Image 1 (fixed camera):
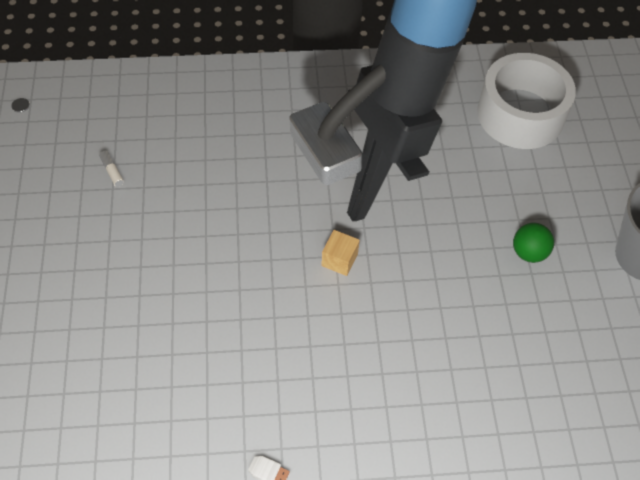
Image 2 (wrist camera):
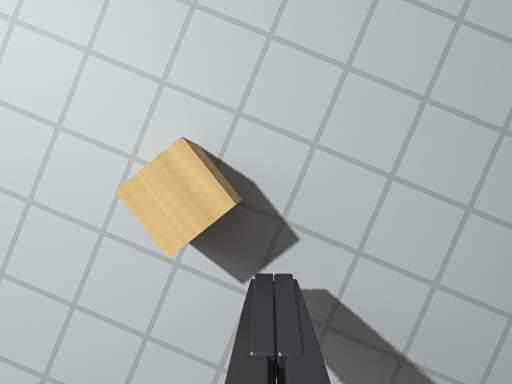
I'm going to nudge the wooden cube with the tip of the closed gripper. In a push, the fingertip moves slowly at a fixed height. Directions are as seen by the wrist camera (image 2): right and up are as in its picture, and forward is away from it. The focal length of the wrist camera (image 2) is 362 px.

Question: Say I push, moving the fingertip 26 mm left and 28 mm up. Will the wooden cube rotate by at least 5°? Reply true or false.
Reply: false

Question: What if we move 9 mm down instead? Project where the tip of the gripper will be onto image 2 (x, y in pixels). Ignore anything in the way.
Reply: (273, 316)
